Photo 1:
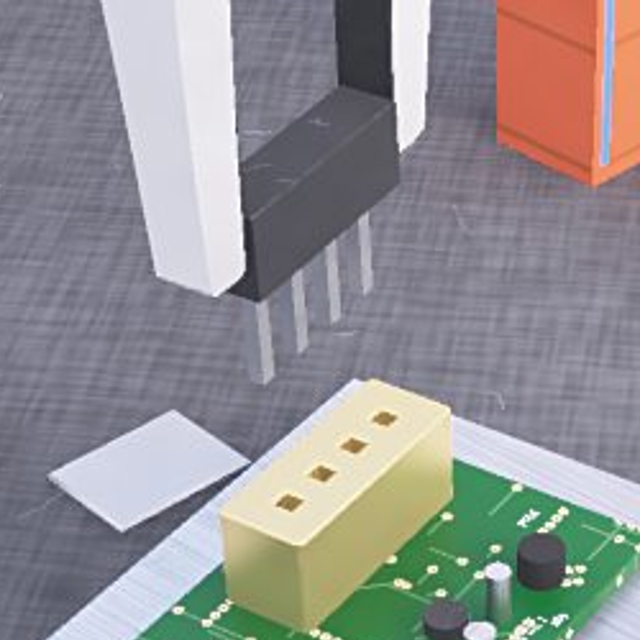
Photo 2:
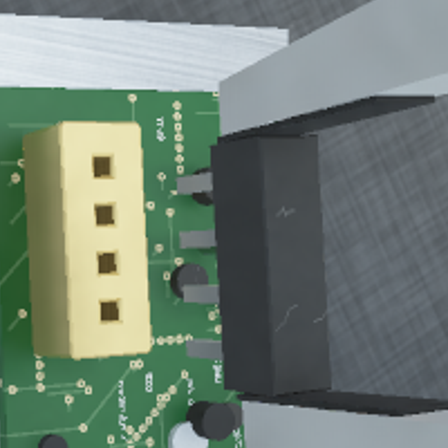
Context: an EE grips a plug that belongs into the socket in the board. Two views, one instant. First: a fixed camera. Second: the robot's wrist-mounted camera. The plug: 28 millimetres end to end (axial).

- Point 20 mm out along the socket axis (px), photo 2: (164, 231)
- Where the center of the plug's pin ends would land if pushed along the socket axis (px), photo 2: (115, 271)

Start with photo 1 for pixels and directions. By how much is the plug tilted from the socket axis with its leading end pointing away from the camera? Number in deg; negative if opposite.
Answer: 1.1
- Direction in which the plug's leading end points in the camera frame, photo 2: [-0.44, -0.01, 0.90]

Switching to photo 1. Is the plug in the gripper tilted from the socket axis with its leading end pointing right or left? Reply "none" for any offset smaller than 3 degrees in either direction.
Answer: none

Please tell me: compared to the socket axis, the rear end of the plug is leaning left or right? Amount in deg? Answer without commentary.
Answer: Left, 0.8 degrees

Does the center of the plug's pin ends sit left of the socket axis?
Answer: Yes
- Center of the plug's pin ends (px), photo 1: (312, 332)
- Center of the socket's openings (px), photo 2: (107, 238)
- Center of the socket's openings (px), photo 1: (337, 457)
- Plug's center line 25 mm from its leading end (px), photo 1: (299, 170)
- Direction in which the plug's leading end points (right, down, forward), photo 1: [0.01, 0.71, 0.70]
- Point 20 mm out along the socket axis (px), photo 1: (330, 340)

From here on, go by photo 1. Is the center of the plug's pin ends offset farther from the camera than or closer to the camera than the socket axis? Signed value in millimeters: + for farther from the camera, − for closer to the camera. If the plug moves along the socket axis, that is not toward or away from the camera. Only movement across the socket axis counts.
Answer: -5.1

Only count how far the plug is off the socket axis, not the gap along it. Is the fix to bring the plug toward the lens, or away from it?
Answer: Away from the lens, 5.1 mm.
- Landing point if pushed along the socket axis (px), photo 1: (322, 479)
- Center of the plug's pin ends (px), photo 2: (188, 266)
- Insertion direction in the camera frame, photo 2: [-0.44, 0.02, 0.90]
